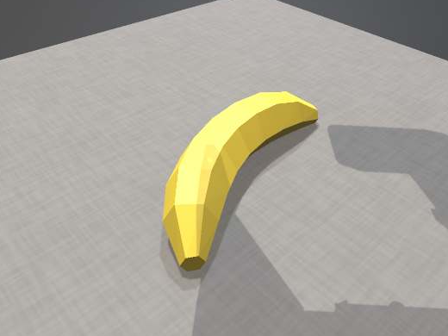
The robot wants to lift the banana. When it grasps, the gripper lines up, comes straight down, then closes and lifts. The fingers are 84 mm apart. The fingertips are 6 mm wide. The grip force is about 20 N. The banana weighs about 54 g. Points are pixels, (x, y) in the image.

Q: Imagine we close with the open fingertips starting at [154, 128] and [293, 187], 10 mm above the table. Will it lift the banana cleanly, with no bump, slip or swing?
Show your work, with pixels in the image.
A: Way in: clear.
The fingers overlap it by 16 mm from their tips.
Width at the pads: 29 mm
Once gripped, the pads press on it about 5° from head-on.
Weight: about 54 g
Center of mass: [234, 149], 8 mm horizontally from the middle of where it's gripped
The pads can hold that.
Answer: Yes
